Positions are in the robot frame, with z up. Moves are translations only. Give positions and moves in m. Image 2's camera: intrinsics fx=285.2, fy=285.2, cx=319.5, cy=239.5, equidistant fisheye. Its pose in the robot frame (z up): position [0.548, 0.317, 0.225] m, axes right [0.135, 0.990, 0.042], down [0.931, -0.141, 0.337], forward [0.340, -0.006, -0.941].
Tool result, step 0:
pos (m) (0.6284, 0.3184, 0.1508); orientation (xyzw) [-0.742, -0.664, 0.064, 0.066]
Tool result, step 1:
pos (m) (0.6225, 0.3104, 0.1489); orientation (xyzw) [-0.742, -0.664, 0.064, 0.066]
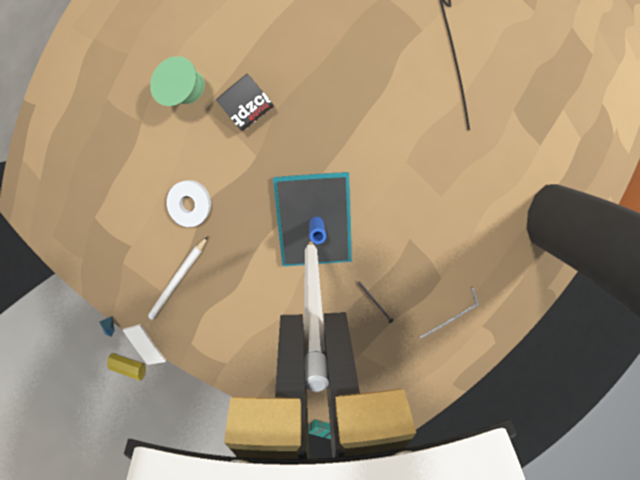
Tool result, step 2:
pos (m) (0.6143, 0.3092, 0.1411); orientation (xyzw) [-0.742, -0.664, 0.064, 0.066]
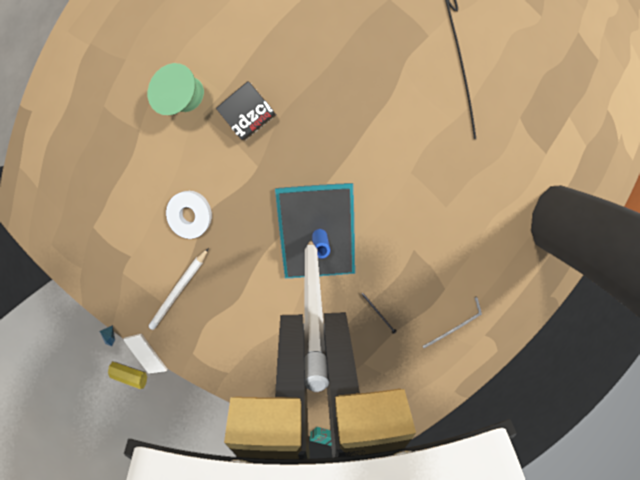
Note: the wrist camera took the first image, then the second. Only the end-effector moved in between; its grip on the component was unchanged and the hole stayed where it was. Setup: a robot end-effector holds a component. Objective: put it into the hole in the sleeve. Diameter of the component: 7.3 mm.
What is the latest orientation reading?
[-0.742, -0.664, 0.064, 0.066]
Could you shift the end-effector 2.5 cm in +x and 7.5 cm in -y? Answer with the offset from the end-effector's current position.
(0.0250, -0.0750, 0.0000)
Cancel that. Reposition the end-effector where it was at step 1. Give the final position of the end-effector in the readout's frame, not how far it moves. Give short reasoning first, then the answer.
Now at (0.6143, 0.3092, 0.1411)
Move by (0.0082, 0.0012, 0.0078)
x: 0.6143 + 0.0082 = 0.6225
y: 0.3092 + 0.0012 = 0.3104
z: 0.1411 + 0.0078 = 0.1489
Answer: (0.6225, 0.3104, 0.1489)
